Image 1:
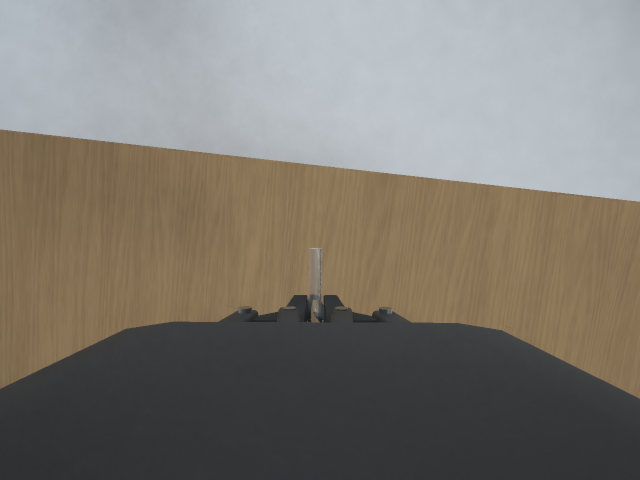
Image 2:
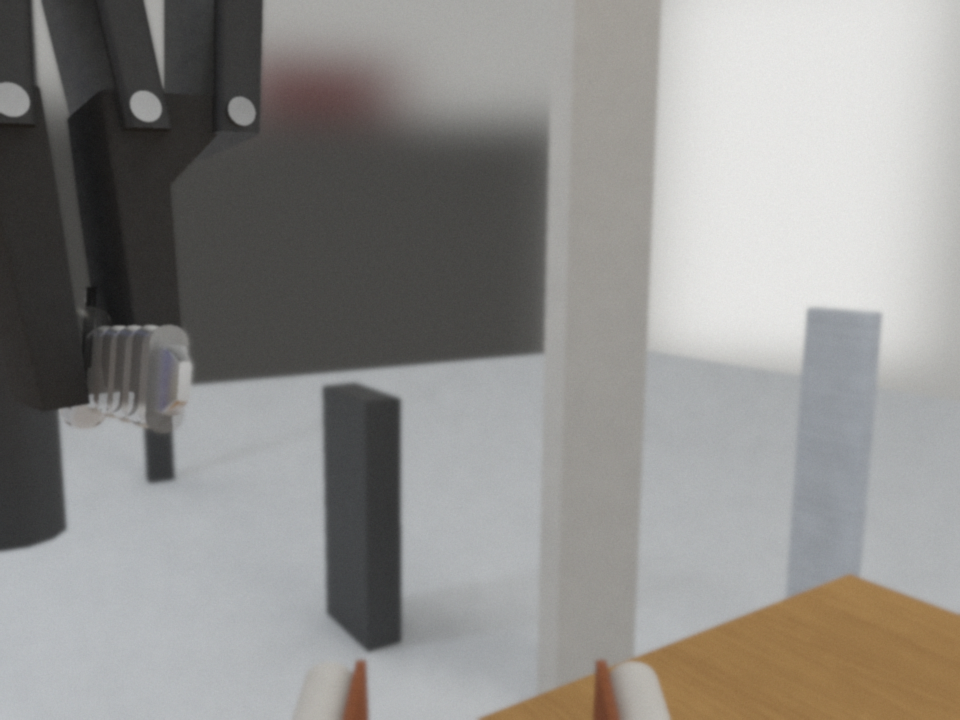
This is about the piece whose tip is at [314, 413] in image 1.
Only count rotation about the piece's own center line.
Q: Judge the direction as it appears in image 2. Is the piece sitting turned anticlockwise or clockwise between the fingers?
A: Clockwise
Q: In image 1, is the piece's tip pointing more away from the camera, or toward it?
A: Away
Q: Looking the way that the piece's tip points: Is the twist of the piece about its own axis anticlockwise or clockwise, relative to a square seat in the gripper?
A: Anticlockwise
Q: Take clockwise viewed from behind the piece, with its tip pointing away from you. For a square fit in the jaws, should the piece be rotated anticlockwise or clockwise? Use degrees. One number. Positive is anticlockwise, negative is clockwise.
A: -11
